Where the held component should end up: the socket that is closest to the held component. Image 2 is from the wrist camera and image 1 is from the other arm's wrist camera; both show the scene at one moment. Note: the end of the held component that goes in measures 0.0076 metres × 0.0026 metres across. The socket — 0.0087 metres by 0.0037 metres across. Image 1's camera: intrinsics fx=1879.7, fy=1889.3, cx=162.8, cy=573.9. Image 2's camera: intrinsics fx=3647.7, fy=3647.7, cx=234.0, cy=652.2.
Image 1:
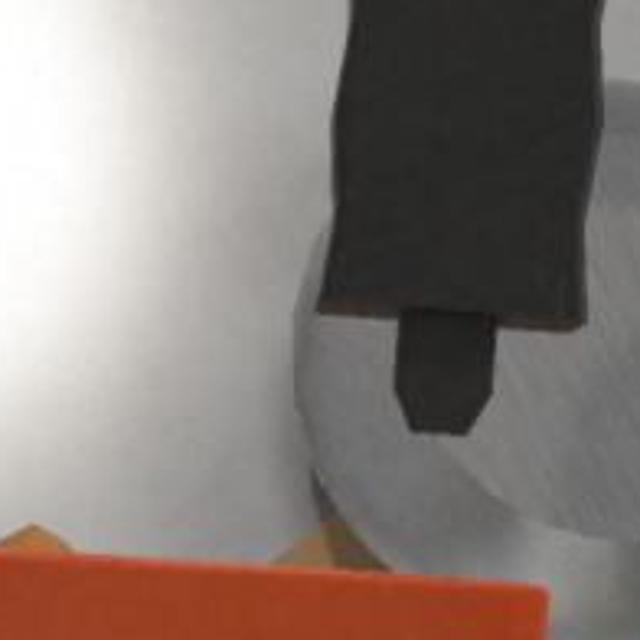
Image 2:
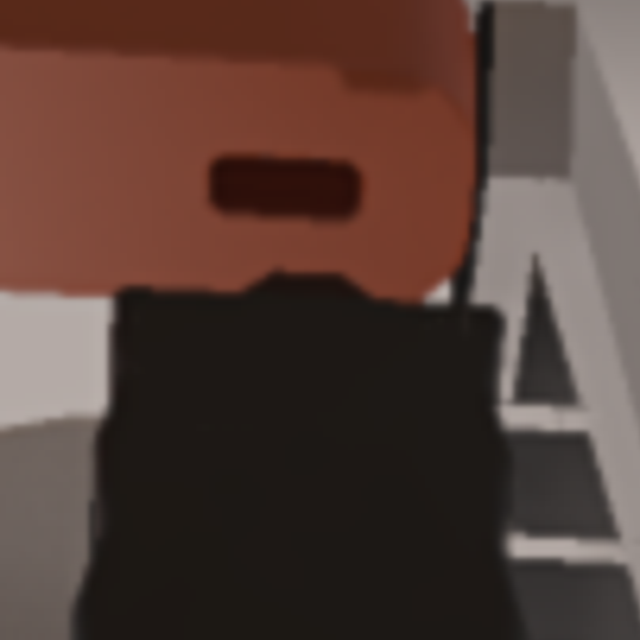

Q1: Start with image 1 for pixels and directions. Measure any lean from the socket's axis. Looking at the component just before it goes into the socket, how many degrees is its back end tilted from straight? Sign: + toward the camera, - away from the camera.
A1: -2°
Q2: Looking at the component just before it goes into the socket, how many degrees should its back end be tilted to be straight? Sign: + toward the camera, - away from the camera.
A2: +2°
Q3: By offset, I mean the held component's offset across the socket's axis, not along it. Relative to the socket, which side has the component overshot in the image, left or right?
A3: Right
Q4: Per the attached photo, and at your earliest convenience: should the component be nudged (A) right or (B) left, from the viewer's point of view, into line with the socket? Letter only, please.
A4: B
